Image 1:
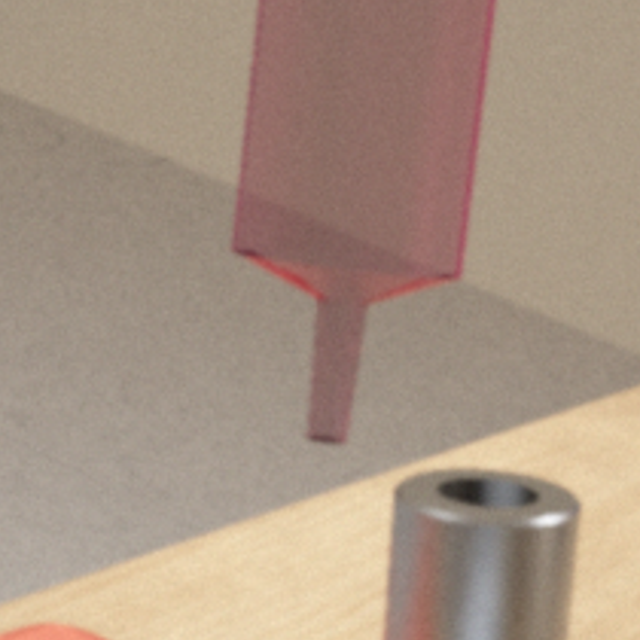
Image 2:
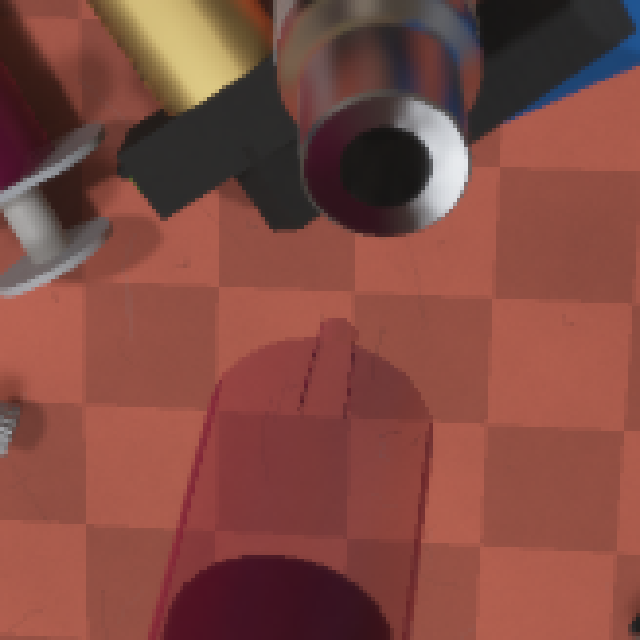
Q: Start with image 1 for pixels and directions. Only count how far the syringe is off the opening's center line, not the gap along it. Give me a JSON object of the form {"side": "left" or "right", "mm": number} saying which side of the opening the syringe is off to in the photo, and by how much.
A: {"side": "left", "mm": 12.8}

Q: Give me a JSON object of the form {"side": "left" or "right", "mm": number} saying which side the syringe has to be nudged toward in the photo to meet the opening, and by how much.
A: {"side": "right", "mm": 12.8}

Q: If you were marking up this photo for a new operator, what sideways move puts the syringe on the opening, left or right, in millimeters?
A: Right, 12.8 mm

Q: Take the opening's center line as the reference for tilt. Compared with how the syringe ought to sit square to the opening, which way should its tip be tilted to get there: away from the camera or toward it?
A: Away from the camera

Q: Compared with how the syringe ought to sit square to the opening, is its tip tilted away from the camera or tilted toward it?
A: Toward it

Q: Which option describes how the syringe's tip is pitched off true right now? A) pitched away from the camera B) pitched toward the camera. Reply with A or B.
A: B

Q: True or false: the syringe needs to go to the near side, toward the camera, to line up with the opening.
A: True

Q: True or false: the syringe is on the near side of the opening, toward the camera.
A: False

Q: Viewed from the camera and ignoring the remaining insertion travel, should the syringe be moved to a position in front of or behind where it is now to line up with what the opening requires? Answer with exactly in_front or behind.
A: in_front

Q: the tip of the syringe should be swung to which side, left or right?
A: right

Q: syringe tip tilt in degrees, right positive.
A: -3
